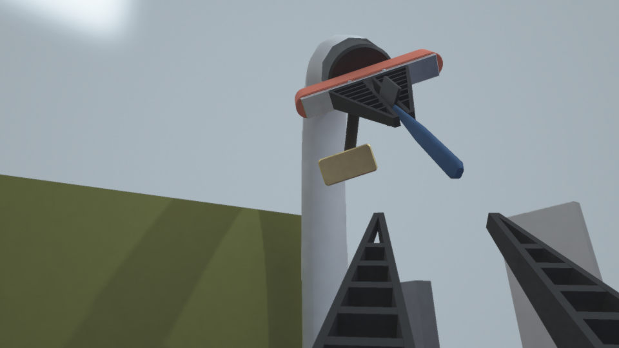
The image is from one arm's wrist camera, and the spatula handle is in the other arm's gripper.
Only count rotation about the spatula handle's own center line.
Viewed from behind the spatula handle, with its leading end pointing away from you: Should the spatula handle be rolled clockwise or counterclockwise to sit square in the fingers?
Clockwise
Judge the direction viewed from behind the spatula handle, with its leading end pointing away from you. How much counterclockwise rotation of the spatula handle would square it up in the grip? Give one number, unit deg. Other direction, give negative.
-28.6
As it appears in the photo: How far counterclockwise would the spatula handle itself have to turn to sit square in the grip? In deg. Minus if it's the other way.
+28.6
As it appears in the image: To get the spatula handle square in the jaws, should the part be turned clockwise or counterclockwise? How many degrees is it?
28.6° counterclockwise
